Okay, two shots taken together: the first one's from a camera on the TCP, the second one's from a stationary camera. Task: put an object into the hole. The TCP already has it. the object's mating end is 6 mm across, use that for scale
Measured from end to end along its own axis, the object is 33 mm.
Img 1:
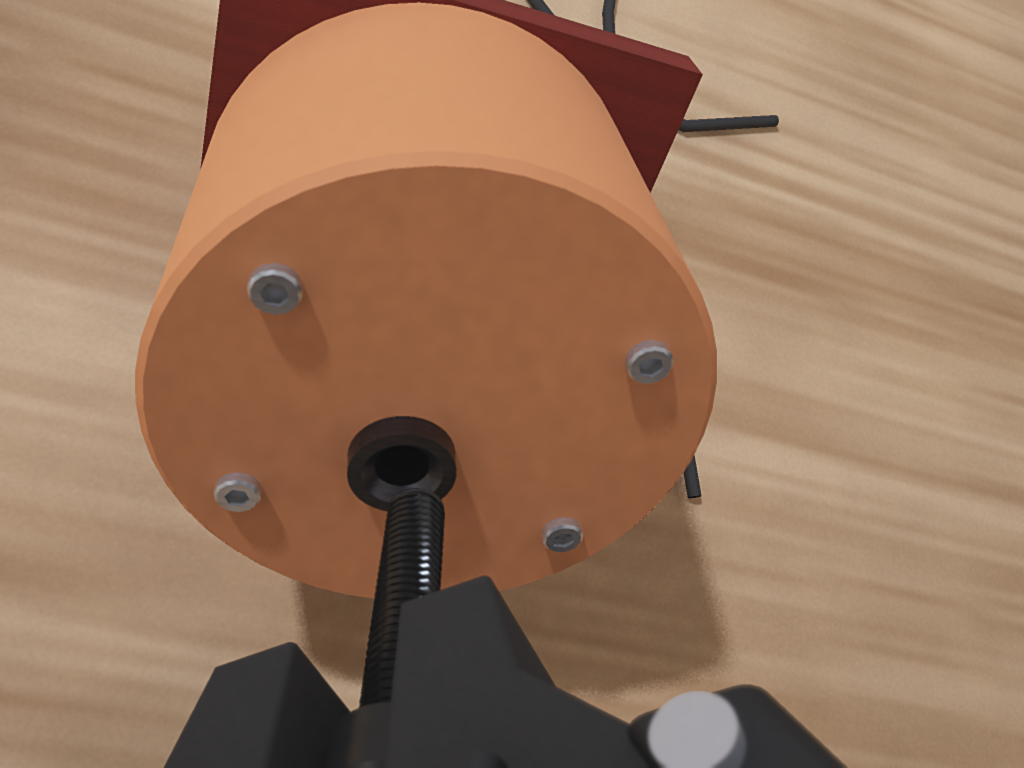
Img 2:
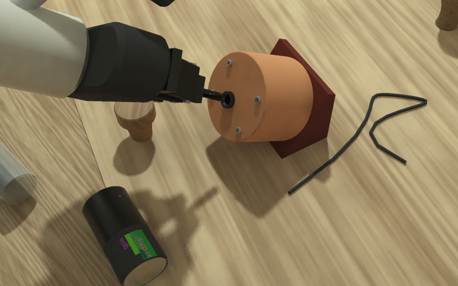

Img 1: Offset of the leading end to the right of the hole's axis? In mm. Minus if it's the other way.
1.4
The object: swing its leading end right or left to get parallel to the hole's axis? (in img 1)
left
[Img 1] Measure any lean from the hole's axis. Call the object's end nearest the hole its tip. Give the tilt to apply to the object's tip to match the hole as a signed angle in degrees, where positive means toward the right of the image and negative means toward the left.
-5°
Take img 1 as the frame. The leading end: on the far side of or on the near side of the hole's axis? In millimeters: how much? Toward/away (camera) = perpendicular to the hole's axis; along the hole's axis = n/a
2.5 mm to the near side
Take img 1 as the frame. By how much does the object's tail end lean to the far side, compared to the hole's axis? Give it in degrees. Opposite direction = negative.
-8
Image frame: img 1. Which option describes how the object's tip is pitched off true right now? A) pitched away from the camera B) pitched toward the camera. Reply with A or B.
A
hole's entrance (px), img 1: (402, 474)
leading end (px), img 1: (416, 509)
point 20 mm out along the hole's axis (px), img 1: (406, 624)
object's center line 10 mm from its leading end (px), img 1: (409, 577)
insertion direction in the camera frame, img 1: [-0.11, -0.62, 0.77]
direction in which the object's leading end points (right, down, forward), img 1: [-0.02, -0.51, 0.86]
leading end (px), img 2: (219, 97)
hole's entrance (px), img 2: (226, 99)
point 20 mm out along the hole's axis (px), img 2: (203, 98)
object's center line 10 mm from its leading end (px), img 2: (208, 94)
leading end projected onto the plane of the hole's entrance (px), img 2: (228, 97)
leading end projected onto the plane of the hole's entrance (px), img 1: (414, 457)
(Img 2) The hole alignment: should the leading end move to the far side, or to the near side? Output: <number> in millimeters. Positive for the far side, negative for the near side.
2.3
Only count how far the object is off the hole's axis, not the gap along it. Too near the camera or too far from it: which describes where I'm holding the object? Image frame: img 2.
Too near the camera.
